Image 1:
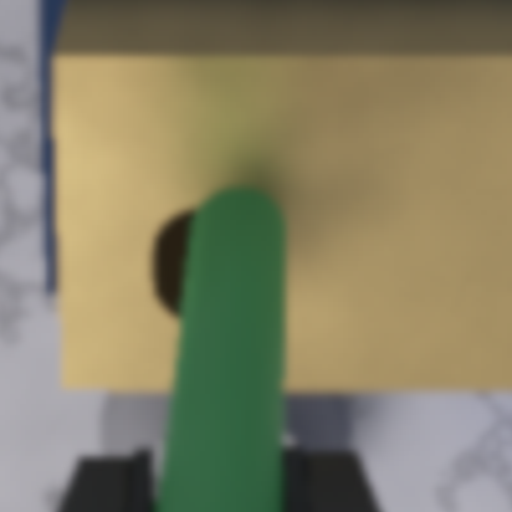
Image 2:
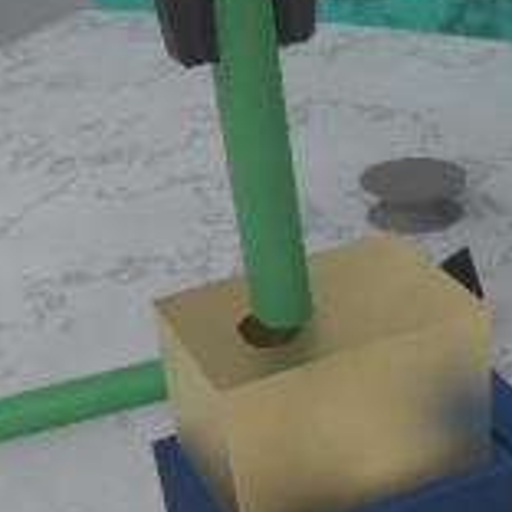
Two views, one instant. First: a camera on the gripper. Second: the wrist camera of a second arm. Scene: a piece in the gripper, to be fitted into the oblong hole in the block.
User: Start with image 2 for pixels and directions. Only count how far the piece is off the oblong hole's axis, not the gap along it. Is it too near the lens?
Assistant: No
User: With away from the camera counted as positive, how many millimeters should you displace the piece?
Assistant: -5.3 mm
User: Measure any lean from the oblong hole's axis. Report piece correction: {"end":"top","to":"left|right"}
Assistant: {"end":"top","to":"right"}
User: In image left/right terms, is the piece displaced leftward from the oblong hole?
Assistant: No
